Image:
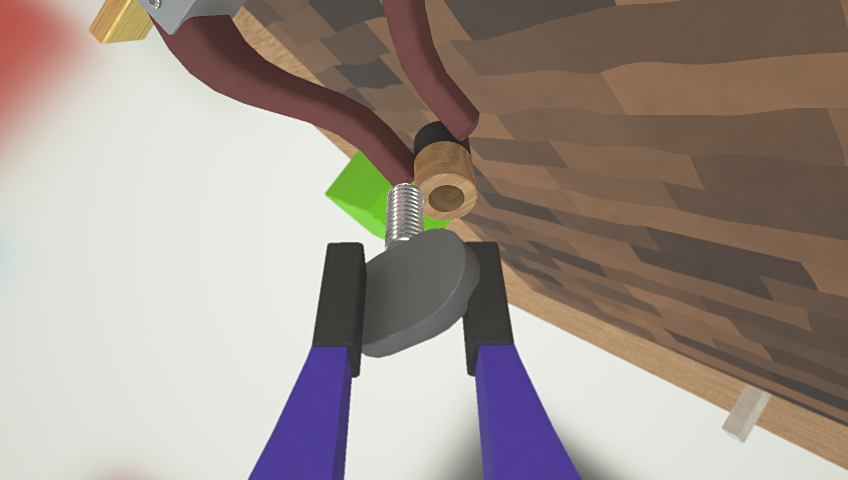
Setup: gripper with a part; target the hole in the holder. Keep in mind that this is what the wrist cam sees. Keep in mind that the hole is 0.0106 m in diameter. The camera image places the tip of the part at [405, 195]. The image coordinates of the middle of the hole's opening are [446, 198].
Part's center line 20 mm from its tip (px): [404, 250]
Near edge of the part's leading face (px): [404, 182]
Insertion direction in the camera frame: [-0.03, -0.73, 0.68]
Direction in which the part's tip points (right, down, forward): [-0.02, -0.73, 0.69]
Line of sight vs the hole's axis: 42°

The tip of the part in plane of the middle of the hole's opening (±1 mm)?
No
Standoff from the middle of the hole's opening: 6.0 mm
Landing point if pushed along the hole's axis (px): [405, 181]
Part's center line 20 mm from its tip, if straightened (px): [405, 250]
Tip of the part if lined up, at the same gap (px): [447, 213]

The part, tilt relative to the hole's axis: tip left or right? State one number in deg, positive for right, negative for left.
1

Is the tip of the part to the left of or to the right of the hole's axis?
Left

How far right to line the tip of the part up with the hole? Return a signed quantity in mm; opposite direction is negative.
11.5

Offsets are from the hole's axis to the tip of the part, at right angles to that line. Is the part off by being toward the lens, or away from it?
Toward the lens, 7.4 mm.

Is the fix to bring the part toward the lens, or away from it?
Away from the lens, 7.4 mm.
